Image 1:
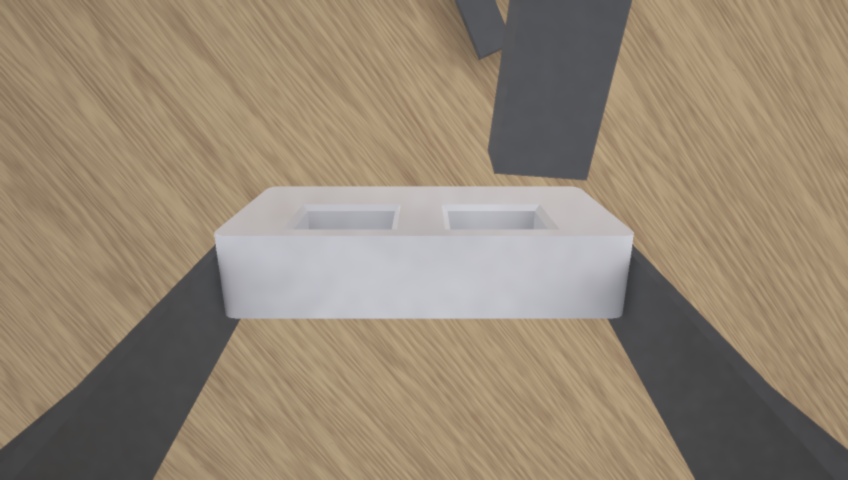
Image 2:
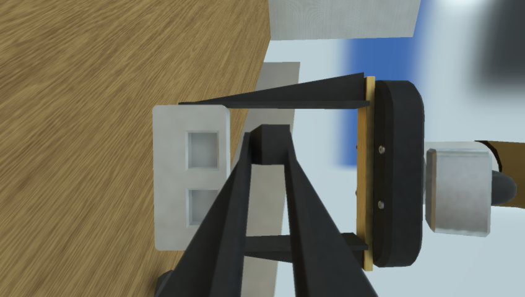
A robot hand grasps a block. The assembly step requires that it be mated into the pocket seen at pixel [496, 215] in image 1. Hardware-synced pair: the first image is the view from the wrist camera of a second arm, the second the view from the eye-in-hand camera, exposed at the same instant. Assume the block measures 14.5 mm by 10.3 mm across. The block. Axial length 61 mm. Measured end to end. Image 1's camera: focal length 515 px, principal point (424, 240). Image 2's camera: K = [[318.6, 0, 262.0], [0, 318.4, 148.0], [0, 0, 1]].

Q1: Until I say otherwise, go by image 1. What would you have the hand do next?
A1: Tilt the block's back end 6.1° to the left and 9.7° away from the viewer, pivoting on its tip. Move the block 7 mm to the left and 31 mm away from the viewer. Then slide it straight in.
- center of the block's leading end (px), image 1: (534, 164)
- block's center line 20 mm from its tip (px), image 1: (559, 35)
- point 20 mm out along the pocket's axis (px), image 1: (500, 128)
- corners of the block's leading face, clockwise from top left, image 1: (487, 150), (570, 156), (586, 180), (494, 173)
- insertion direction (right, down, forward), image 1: [0.00, 0.94, 0.33]
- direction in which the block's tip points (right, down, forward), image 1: [-0.08, 0.86, 0.50]
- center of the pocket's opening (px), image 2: (202, 150)
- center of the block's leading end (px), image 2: (252, 149)
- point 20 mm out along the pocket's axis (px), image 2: (194, 152)
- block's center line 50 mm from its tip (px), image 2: (270, 145)
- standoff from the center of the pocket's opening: 18 mm
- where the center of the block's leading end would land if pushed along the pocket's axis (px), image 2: (254, 148)
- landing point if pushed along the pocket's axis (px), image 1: (527, 266)
